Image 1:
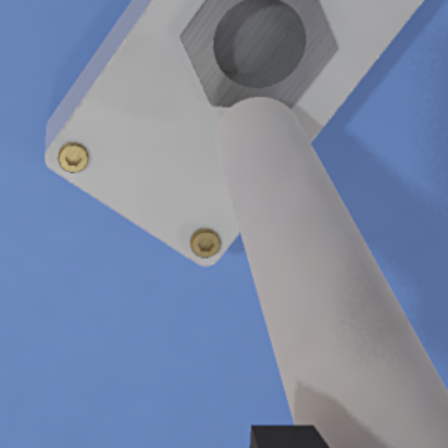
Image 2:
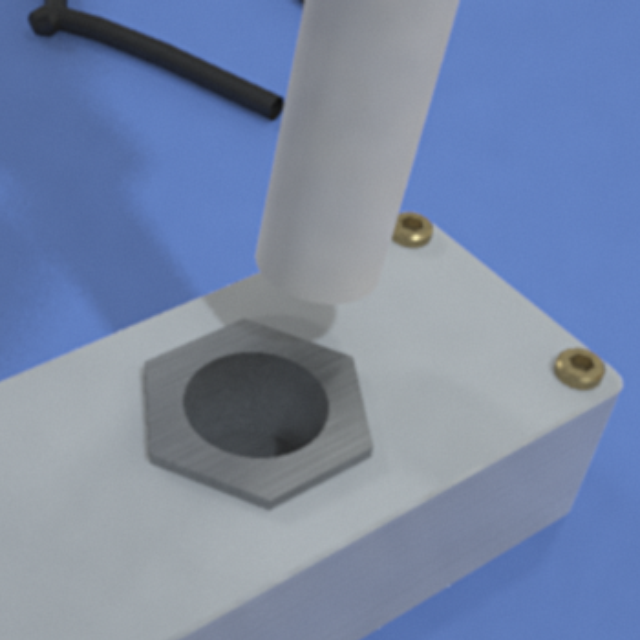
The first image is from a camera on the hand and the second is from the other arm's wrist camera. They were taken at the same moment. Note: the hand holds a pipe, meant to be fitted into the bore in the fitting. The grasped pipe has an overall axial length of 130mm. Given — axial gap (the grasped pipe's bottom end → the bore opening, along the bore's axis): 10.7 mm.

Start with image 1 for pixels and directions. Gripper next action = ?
Tilt the pipe's back end 3° to the right and 6° toward the top of the picture, pivoting on its leading end. Shift the pipe 1.5 mm to the right and 17.4 mm toward the top of the picture. Then slide it straight in.
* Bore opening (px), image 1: [259, 42]
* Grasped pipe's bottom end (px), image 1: [257, 136]
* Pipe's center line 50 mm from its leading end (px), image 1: [306, 254]
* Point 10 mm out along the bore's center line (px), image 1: [270, 51]
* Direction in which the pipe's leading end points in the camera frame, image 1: [0.10, -0.36, 0.93]
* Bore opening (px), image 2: [256, 403]
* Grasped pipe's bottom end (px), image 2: [317, 264]
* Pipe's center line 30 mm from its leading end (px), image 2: [368, 55]
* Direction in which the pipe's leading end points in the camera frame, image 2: [-0.14, 0.71, 0.69]
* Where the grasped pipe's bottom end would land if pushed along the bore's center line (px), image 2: [309, 324]
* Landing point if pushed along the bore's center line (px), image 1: [246, 123]
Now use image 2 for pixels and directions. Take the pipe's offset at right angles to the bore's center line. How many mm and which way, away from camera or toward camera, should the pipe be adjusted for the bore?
16.5 mm toward the camera.
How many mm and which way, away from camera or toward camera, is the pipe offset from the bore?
16.5 mm away from the camera.
